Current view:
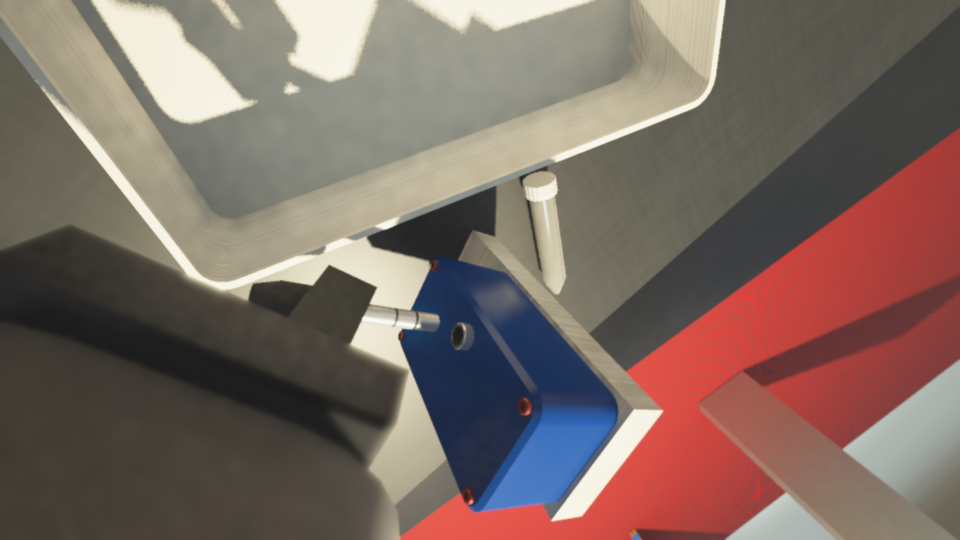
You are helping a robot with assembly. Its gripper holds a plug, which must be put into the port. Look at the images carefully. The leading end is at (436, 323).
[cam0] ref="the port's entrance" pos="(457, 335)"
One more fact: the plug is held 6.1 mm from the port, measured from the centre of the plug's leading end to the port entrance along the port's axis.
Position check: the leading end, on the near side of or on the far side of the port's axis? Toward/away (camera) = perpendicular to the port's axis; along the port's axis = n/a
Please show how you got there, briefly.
Leading end at (436, 323), port at (457, 335)
Gap along the axis ≈ 6.1 mm
Pushed straight in, it lands at (451, 325)
Its miss has a component of 7.8 px to the far side
Scale that way ≈ 1.49 px/mm
Offset = 7.8 / 1.49 = 5.2 mm
So: far side

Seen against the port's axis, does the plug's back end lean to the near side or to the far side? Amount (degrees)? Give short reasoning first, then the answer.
Leading end at (436, 323)
50 mm back along its center line: (287, 302)
If it were straight, that would be at (287, 300)
The difference has a component of 0.9 px to the near side
At about 0.72 px/mm, that's 0.9 / 0.72 = 1.2 mm
Its back end leans asin(1.2 / 50) = 1° that way, so its leading end points to the far side
So: near side, 1°

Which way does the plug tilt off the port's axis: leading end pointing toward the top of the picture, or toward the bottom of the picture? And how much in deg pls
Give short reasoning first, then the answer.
Leading end at (436, 323)
50 mm back along its center line: (287, 302)
If it were straight, that would be at (287, 300)
The difference has a component of 2.3 px toward the bottom of the picture
At about 3.52 px/mm, that's 2.3 / 3.52 = 0.7 mm
Its back end leans asin(0.7 / 50) = 1° that way, so its leading end points toward the top of the picture
So: up, 1°

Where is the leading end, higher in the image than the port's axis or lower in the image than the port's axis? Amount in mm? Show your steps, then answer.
Leading end at (436, 323), port at (457, 335)
Gap along the axis ≈ 6.1 mm
Pushed straight in, it lands at (451, 325)
Its miss has a component of 9.3 px toward the top of the picture
Scale that way ≈ 2.84 px/mm
Offset = 9.3 / 2.84 = 3.3 mm
So: higher, 3.3 mm
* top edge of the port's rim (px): (459, 326)
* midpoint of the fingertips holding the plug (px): (340, 304)
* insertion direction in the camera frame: [0.81, 0.20, 0.55]
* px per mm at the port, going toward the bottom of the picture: 2.9
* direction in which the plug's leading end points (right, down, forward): [0.79, 0.19, 0.58]
